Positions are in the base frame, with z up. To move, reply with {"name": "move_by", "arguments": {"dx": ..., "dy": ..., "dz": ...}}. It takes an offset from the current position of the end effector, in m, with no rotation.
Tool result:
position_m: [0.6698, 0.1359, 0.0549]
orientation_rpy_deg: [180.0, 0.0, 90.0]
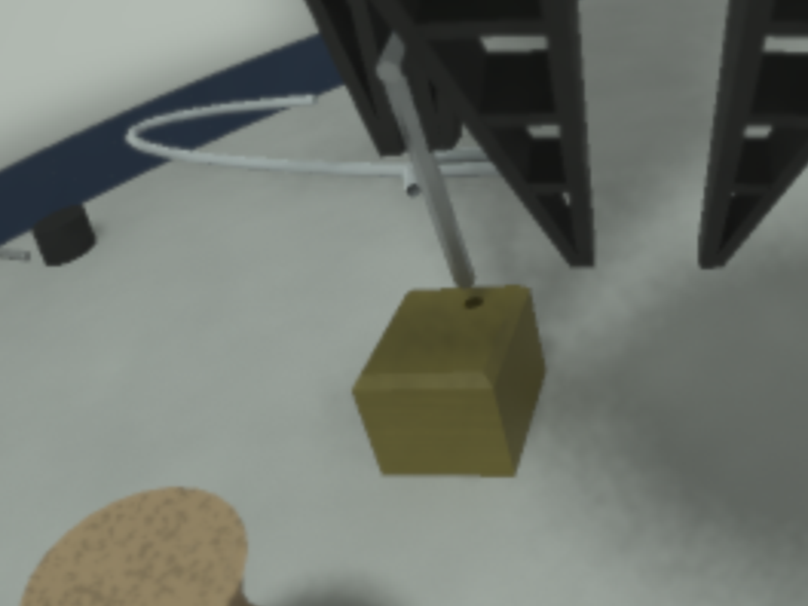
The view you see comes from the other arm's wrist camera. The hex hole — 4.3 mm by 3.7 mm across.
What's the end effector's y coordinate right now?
0.1359
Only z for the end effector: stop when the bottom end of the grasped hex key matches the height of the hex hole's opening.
{"name": "move_by", "arguments": {"dx": 0.0000, "dy": 0.0000, "dz": -0.0049}}
